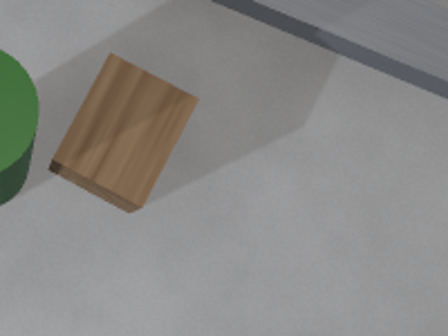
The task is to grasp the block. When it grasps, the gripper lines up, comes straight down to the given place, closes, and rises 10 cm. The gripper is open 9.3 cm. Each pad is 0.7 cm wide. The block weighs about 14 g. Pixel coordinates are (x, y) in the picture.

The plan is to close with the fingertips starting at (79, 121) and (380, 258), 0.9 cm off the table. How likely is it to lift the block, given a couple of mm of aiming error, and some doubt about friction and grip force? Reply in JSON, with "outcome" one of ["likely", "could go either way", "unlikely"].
{"outcome": "could go either way"}
